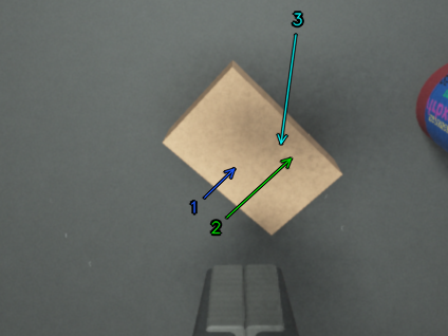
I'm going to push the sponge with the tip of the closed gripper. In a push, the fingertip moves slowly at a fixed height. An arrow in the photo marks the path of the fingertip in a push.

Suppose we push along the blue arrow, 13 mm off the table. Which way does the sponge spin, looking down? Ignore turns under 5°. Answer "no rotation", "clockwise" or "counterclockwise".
no rotation
